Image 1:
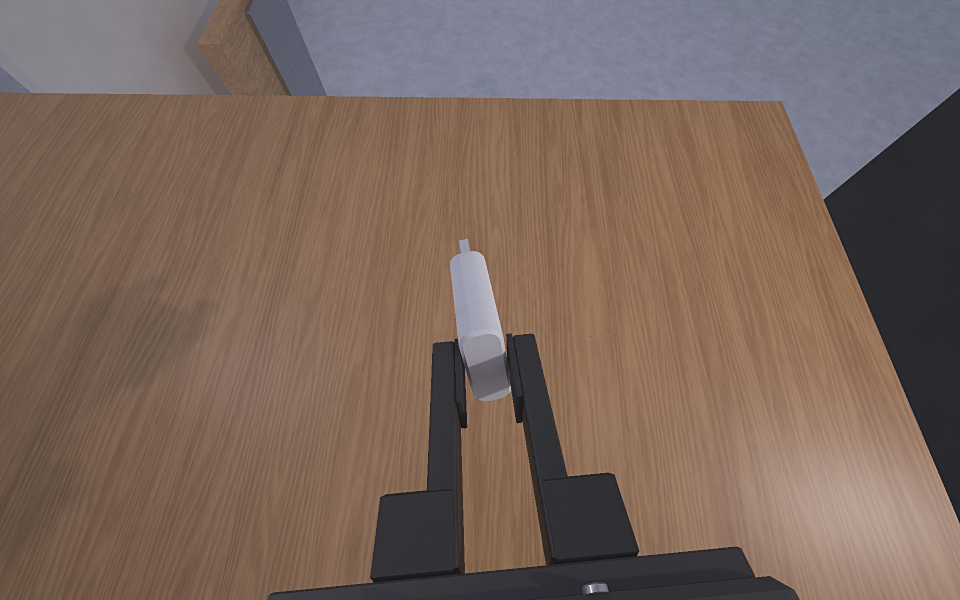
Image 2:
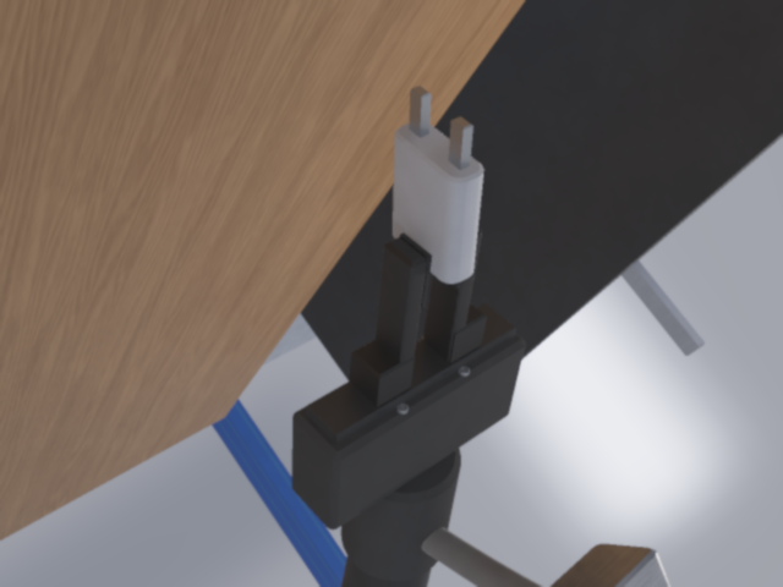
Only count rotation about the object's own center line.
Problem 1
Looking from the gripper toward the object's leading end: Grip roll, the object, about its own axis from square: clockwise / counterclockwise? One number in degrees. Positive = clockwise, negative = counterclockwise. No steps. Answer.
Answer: -5
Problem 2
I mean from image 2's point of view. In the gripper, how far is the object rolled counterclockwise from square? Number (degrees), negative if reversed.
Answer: -5
